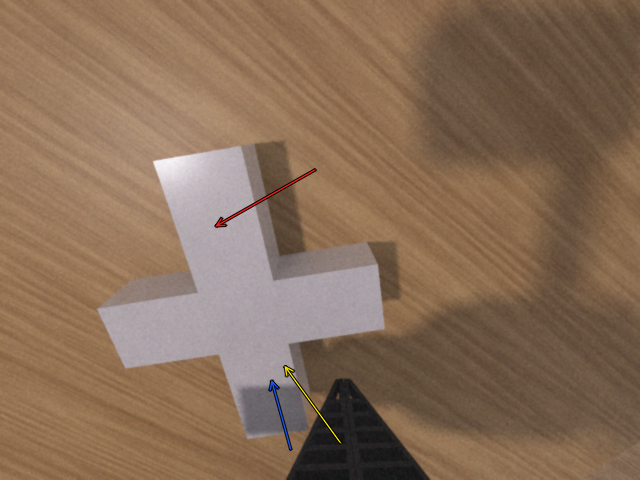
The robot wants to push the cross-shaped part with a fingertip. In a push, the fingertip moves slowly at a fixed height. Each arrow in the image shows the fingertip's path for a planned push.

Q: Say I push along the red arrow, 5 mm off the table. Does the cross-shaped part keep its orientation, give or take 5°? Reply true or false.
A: false
